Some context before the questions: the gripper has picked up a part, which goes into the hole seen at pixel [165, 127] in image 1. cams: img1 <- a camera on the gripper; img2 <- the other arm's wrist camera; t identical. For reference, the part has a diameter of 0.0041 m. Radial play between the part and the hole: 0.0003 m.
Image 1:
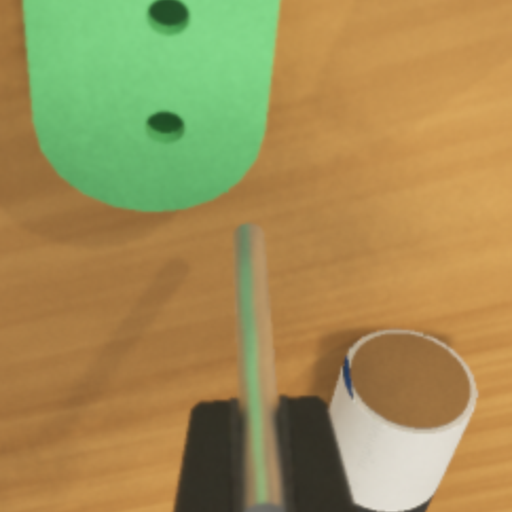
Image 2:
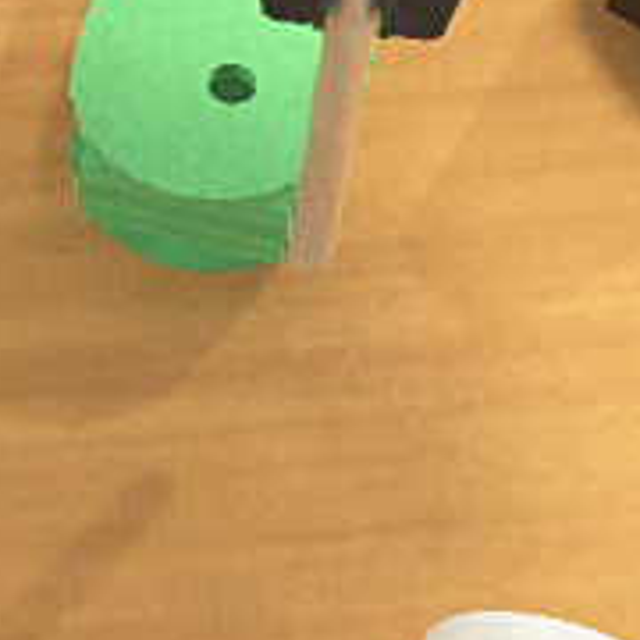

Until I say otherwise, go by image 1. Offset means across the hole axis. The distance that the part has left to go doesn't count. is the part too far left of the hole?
no

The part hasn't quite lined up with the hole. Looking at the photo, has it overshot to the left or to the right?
It has overshot to the right.

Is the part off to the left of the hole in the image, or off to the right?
It's off to the right.

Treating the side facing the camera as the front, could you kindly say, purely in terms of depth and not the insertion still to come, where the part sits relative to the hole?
Behind it

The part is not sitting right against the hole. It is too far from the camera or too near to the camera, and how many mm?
Too far from the camera, by 16.9 mm.

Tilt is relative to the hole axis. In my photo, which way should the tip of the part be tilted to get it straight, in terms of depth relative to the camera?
Toward the camera
